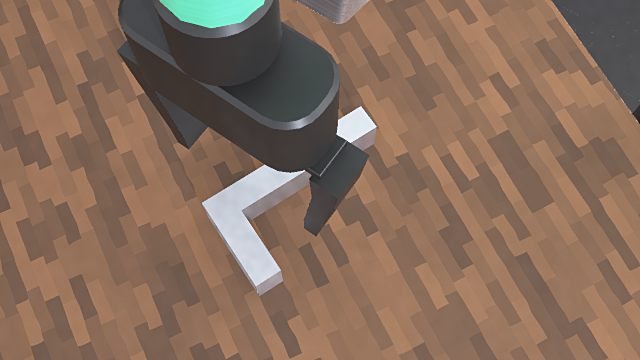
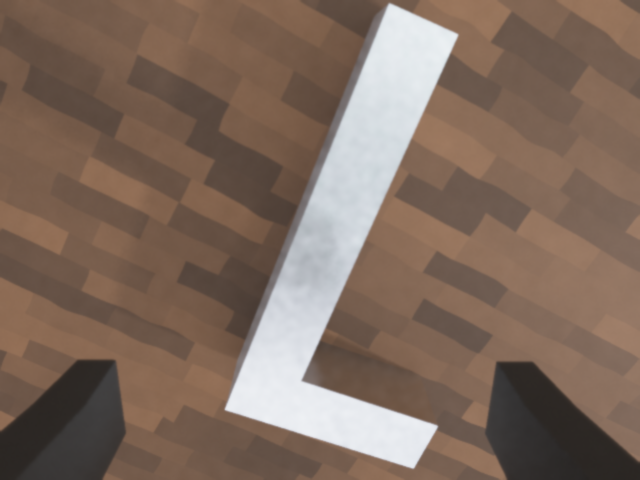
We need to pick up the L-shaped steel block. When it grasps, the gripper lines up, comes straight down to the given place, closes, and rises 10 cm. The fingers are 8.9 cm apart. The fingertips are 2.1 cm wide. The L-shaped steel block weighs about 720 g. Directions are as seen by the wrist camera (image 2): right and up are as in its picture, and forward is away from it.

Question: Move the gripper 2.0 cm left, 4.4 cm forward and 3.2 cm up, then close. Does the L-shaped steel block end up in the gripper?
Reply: Yes
